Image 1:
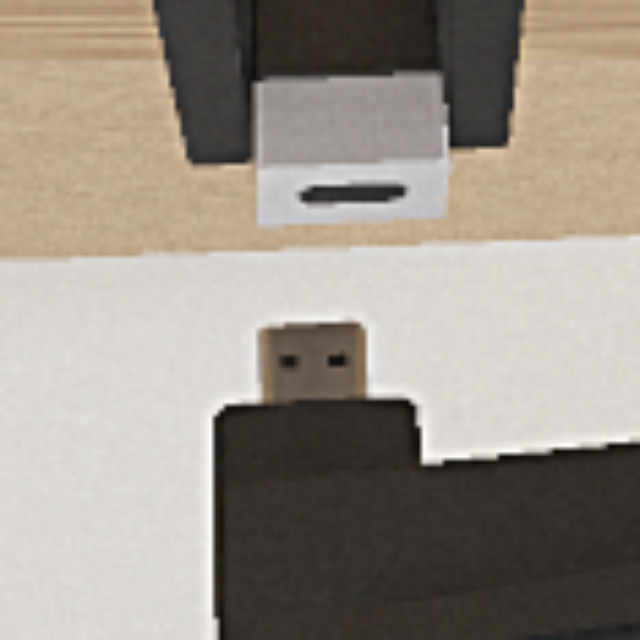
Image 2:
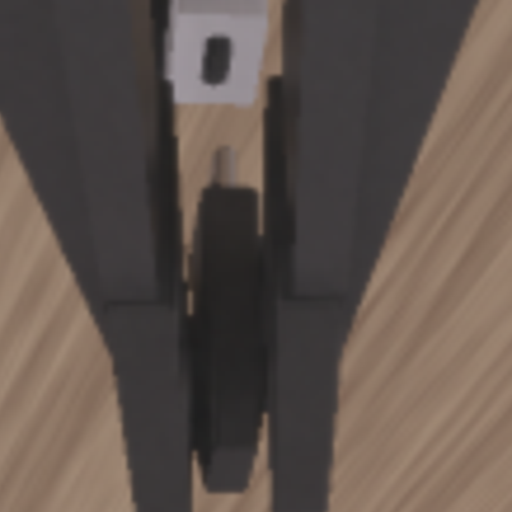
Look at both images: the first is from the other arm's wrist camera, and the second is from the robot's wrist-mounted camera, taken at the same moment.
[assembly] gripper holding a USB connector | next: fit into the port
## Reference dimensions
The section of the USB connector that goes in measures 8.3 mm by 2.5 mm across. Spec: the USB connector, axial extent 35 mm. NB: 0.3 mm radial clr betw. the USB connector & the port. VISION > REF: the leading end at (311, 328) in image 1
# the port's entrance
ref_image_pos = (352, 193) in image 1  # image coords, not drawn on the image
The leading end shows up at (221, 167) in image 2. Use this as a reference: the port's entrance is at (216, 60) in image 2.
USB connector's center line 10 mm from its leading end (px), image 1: (316, 453)
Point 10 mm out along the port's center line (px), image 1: (359, 308)
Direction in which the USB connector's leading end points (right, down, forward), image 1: [-0.09, -0.78, 0.62]
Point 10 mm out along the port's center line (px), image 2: (219, 137)
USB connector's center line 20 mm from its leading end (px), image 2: (226, 332)
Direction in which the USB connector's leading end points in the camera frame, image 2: [-0.04, -0.86, 0.51]
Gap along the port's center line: 11 mm
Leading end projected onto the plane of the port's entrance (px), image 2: (218, 82)
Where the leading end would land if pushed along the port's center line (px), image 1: (305, 199)
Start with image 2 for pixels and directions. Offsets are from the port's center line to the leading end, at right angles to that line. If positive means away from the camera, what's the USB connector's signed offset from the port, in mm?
+4 mm
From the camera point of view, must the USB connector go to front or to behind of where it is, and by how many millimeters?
To front, 4 mm
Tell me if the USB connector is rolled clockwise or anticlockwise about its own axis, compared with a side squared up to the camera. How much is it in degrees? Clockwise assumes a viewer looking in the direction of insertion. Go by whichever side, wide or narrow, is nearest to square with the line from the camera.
7° clockwise
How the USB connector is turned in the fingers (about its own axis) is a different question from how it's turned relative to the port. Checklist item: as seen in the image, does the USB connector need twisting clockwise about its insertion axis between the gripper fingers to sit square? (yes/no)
No
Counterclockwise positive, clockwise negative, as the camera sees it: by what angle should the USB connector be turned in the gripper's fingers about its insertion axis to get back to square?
7°
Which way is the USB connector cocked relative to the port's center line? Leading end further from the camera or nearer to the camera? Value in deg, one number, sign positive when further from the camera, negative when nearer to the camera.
0
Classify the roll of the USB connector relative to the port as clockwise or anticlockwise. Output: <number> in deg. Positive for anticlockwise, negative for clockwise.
-1
